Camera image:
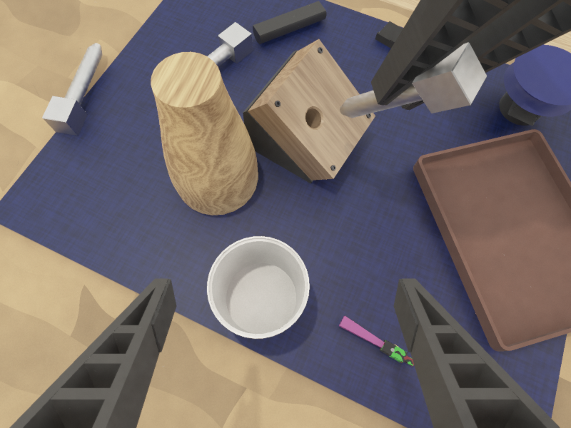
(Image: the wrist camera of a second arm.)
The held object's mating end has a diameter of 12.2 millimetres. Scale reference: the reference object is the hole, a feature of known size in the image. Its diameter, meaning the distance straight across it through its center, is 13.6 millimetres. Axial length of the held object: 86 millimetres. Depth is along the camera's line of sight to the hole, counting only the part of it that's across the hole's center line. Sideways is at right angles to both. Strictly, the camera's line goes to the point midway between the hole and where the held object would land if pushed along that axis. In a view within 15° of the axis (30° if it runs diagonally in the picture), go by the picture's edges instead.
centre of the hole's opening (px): (314, 118)
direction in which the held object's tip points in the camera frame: [-0.54, -0.03, 0.84]
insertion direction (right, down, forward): [-0.54, -0.03, 0.84]
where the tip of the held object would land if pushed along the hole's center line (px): (317, 117)
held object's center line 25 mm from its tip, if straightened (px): (372, 101)

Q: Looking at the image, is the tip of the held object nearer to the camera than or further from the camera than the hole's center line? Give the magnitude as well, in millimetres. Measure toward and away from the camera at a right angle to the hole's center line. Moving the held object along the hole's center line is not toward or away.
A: 2.5 mm further

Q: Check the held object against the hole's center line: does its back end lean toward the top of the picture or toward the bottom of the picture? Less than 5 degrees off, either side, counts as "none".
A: none
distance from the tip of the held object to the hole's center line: 2.5 mm
